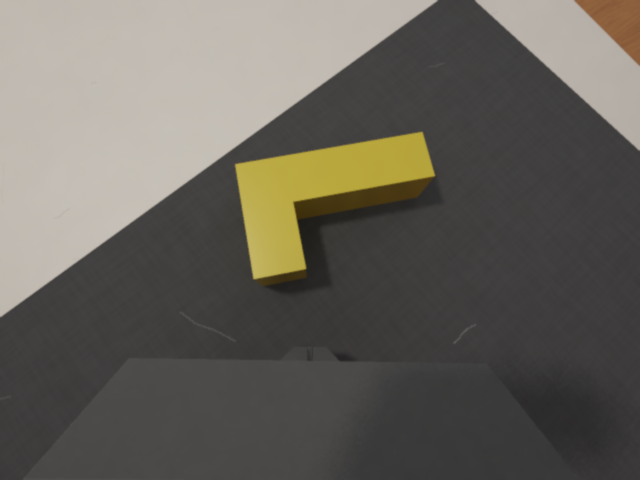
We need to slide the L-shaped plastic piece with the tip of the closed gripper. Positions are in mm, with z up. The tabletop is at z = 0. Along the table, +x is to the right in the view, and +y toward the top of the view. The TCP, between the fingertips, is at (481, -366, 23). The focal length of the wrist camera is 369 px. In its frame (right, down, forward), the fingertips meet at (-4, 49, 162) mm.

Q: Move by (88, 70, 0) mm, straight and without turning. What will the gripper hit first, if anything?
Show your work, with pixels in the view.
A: Path of the gripper's tip: (309, 352) to (491, 203)
Height above the table: 23 mm to 23 mm
Nothing is in the way.
Answer: Nothing

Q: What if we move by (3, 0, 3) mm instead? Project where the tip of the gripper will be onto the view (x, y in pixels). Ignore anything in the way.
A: (316, 353)

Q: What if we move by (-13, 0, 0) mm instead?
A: (280, 352)

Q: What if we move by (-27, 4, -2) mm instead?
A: (248, 343)
